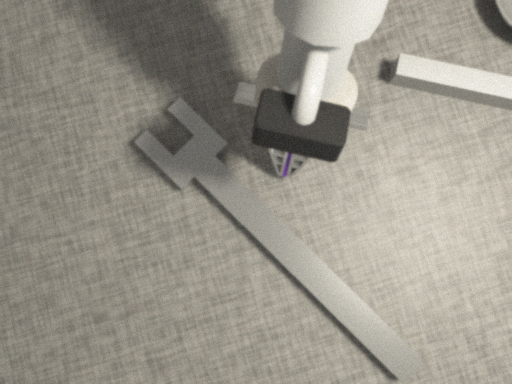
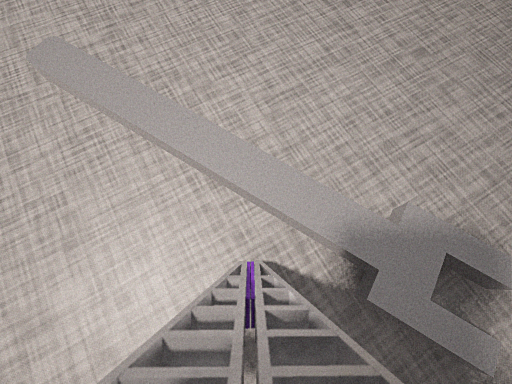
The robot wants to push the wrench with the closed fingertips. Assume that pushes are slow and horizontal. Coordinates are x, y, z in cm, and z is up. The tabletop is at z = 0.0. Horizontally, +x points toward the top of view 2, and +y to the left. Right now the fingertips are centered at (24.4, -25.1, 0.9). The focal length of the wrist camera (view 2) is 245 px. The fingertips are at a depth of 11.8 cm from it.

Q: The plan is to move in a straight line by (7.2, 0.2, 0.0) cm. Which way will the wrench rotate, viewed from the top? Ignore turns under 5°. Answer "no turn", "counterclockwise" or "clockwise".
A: no turn

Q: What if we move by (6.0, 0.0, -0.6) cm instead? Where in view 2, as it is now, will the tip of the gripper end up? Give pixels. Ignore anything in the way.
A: (251, 165)

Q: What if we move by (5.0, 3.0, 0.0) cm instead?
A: (197, 175)
